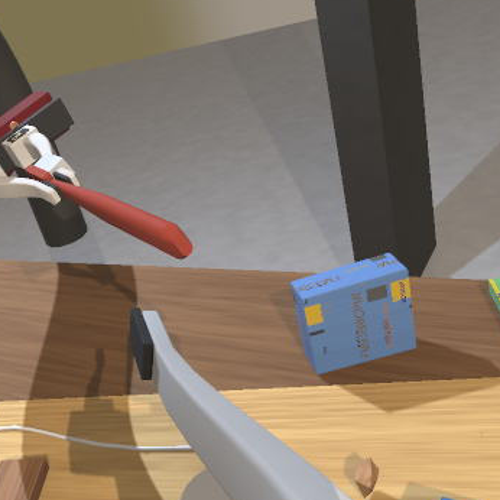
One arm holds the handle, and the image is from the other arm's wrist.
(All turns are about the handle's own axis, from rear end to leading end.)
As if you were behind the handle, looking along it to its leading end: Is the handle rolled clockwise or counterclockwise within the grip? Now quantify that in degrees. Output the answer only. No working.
9 deg clockwise
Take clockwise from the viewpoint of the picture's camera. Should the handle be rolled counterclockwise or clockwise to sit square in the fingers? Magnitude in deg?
9 deg clockwise
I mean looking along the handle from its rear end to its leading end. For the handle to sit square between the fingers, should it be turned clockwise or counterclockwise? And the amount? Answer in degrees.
9 deg counterclockwise
